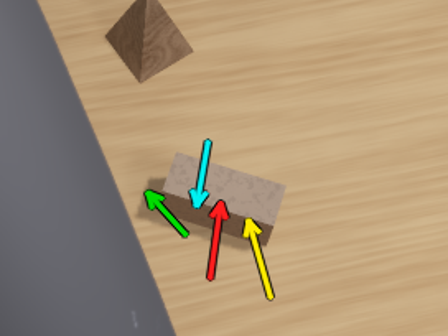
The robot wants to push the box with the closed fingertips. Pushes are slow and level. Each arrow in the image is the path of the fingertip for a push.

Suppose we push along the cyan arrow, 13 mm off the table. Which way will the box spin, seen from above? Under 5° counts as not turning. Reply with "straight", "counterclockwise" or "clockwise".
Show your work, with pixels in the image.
The push goes from [208, 142] to [196, 205].
In the image, it goes mostly down.
The center of mass is at [222, 200]. Projected to the push's height, it's at [221, 204].
The push's line passes left of the center of mass.
Pushing down, left of the center of mass, turns it counterclockwise.
Answer: counterclockwise
